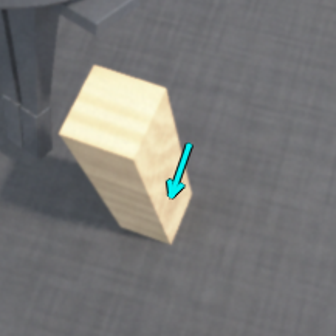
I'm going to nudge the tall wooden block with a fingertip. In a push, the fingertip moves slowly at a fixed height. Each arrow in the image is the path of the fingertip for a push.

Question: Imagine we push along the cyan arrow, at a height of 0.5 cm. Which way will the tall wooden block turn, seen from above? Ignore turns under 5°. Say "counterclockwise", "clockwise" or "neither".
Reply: clockwise
